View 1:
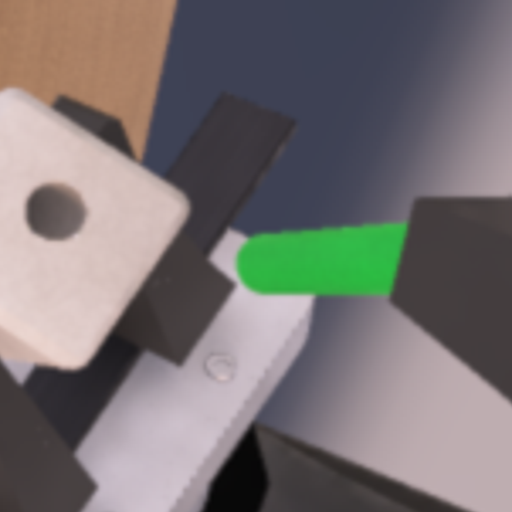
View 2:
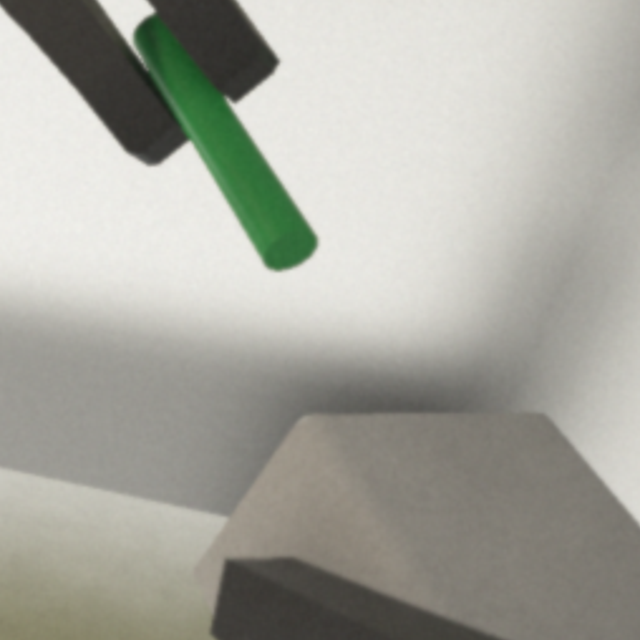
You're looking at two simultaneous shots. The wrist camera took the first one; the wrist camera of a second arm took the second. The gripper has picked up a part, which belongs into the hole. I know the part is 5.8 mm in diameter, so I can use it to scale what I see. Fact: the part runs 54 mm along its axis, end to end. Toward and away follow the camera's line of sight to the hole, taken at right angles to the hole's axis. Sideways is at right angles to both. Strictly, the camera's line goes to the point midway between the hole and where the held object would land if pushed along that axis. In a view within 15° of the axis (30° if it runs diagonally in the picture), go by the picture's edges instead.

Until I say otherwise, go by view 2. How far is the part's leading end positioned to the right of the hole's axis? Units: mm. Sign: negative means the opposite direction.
7

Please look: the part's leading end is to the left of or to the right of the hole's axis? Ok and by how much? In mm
Right, 7 mm

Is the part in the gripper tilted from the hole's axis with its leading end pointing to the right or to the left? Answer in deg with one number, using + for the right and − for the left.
-2.3

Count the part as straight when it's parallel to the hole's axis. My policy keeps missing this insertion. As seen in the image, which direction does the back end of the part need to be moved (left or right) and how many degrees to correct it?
Left, 2.3 degrees

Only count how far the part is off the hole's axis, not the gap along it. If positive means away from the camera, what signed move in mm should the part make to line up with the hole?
+8 mm

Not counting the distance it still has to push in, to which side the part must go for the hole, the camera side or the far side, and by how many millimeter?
To the far side, 8 mm.
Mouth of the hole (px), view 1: (56, 211)
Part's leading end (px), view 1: (266, 264)
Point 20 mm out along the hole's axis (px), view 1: (135, 201)
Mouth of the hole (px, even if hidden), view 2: (368, 493)
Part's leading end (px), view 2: (290, 251)
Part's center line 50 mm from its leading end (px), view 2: (161, 45)
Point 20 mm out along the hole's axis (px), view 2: (288, 369)
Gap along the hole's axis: 29 mm
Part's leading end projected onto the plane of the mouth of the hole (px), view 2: (416, 424)
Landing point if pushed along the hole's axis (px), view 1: (127, 268)

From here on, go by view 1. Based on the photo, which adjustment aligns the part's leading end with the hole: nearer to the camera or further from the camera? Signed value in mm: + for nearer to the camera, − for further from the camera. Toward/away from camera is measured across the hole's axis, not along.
7

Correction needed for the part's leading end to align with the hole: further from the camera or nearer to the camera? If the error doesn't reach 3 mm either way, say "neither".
Nearer

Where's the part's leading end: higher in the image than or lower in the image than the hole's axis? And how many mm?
Lower, 7 mm

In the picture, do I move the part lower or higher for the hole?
Move it higher in the picture.
